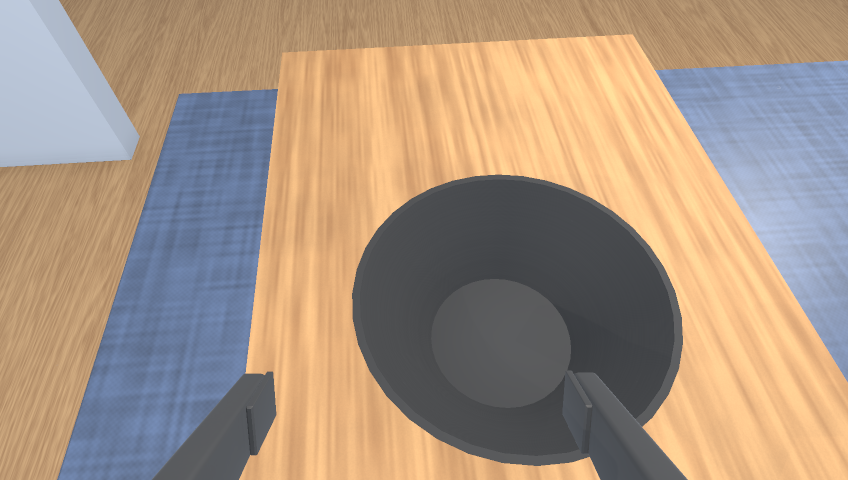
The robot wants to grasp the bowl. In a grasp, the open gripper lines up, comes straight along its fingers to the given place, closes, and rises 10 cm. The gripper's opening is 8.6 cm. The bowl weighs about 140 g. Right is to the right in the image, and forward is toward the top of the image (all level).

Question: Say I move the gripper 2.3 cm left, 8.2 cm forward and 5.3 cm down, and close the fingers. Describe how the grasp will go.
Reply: It swings in the fingers, since they grip too far from its center of mass.

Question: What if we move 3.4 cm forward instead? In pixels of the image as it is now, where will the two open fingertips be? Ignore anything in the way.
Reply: [292, 294] and [547, 294]

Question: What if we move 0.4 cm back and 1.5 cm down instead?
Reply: [284, 423] and [554, 422]
